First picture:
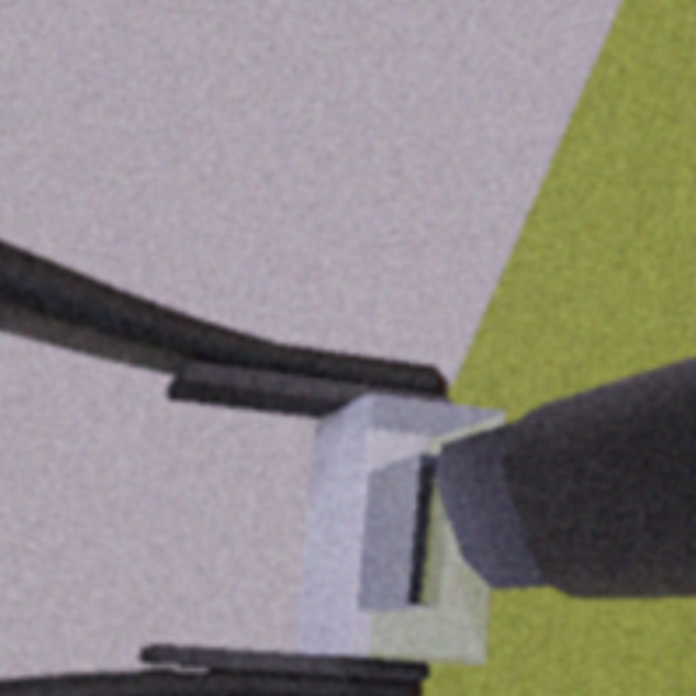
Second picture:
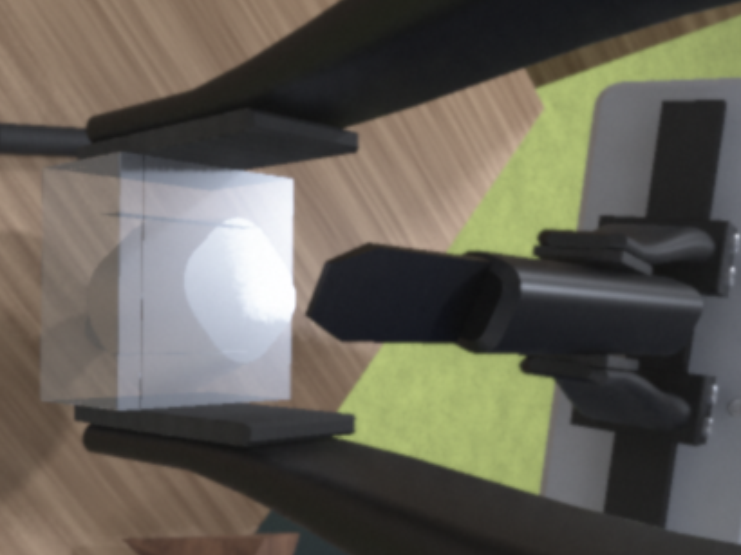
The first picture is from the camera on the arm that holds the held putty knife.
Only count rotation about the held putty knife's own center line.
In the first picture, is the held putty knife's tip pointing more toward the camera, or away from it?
away

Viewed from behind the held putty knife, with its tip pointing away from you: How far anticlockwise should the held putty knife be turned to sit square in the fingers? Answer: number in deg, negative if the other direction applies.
-19.6
